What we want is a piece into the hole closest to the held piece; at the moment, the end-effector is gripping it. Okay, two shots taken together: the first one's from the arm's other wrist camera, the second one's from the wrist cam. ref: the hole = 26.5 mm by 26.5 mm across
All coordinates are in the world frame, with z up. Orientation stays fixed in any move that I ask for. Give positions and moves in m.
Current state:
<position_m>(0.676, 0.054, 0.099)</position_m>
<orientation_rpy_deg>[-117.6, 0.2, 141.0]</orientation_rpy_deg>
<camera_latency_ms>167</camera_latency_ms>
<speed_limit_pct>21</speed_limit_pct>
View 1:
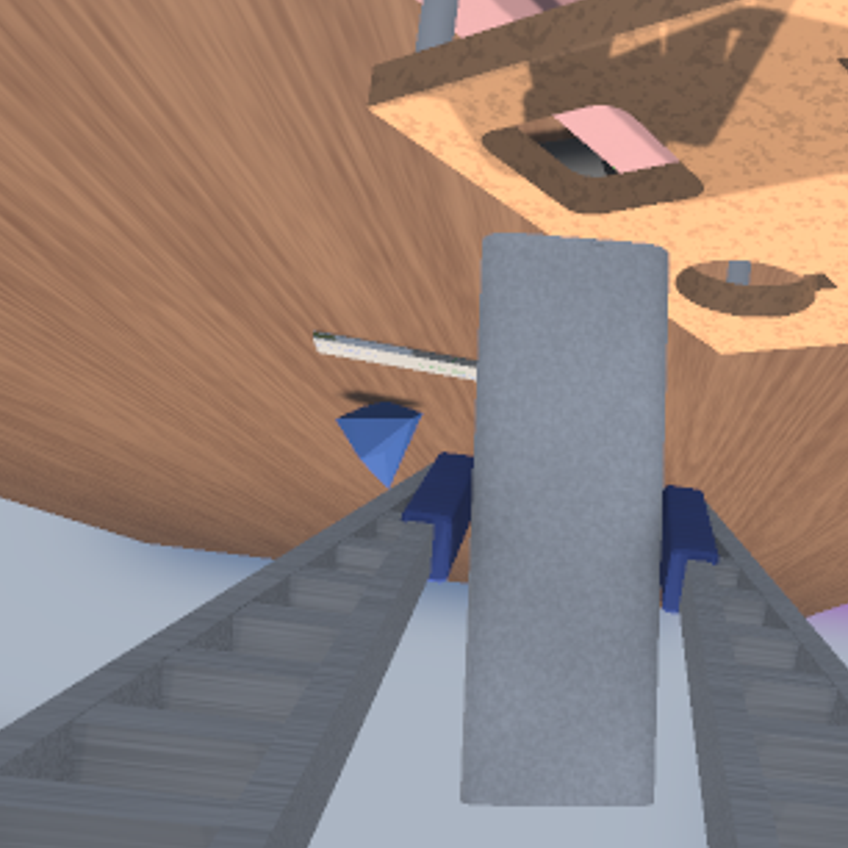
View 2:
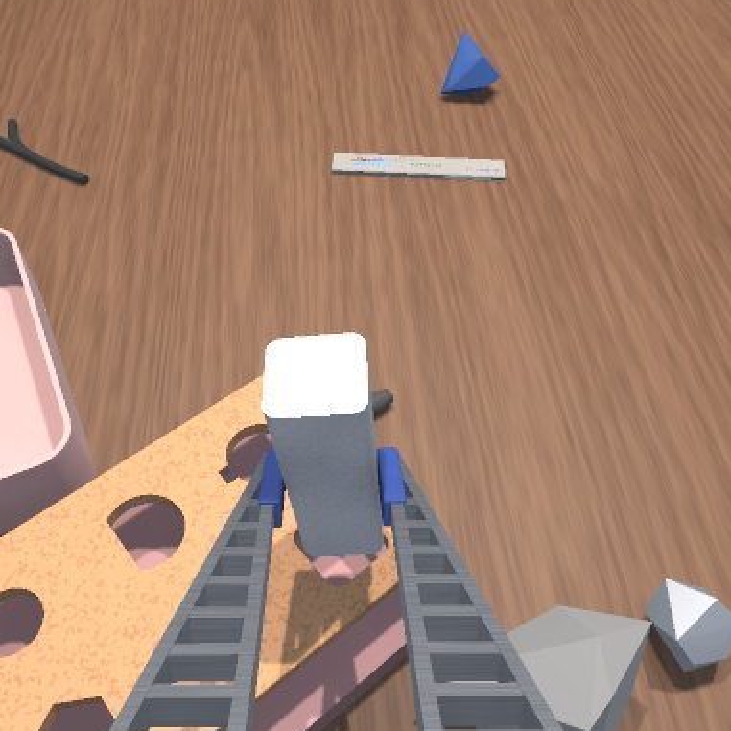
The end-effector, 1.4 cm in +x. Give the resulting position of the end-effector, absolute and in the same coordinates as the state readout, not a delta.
(0.690, 0.054, 0.099)
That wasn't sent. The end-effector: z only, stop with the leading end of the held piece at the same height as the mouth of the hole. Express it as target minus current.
(0.000, 0.000, -0.017)
